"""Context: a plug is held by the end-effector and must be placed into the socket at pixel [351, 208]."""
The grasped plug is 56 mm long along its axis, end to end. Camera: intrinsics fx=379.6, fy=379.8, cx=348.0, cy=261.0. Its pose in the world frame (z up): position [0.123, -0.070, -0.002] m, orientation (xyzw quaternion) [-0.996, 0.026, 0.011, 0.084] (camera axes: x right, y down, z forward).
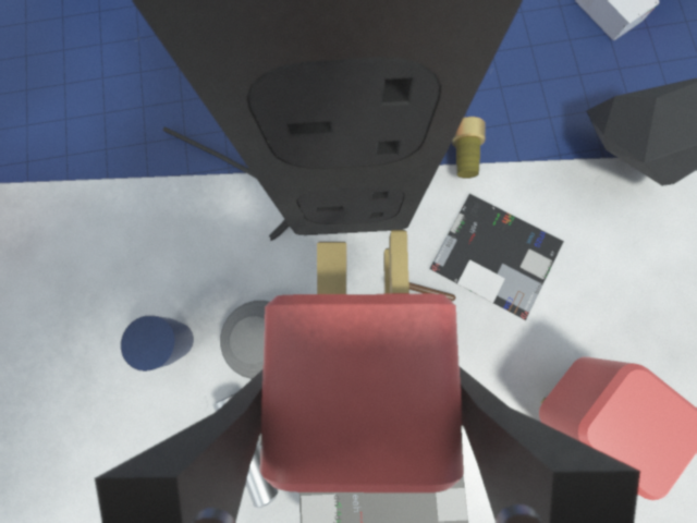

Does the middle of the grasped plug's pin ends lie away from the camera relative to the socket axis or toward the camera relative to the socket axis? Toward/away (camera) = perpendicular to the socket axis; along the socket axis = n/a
toward
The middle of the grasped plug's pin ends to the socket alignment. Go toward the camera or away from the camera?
away
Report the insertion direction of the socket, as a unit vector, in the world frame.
[0.00, 1.00, 0.00]
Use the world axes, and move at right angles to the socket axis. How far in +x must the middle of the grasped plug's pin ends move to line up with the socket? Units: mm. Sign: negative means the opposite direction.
-2
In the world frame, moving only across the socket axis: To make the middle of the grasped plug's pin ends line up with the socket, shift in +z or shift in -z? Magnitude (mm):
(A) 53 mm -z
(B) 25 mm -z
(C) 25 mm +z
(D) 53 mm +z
B
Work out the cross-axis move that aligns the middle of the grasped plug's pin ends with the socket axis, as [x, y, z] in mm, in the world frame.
[-1.9, 0.0, -24.7]
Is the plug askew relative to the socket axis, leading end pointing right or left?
right
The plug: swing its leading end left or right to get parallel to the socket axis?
left
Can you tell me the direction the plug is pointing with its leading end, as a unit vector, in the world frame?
[0.05, 1.00, 0.00]
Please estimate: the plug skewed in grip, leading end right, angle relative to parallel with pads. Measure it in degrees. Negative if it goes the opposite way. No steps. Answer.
1
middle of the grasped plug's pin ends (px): (359, 242)
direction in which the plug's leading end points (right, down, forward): [0.00, -0.99, 0.16]
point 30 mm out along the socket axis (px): (355, 293)
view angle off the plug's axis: 78°
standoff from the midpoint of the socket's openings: 18 mm
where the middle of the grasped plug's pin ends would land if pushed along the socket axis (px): (355, 181)
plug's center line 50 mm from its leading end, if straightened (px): (370, 433)
